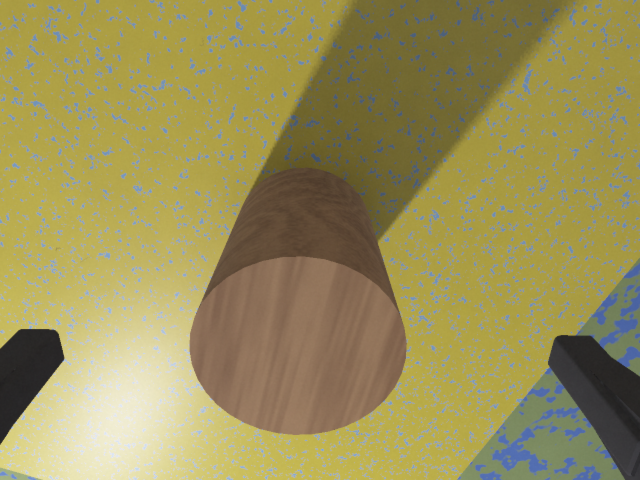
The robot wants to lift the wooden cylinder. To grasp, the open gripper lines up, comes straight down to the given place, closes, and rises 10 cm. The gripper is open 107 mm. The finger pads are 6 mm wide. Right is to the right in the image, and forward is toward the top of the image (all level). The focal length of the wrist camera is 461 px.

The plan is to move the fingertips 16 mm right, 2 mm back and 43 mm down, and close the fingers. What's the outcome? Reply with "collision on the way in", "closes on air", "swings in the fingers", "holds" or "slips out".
holds

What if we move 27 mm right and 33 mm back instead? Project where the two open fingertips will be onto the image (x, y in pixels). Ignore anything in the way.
(202, 454) and (629, 457)
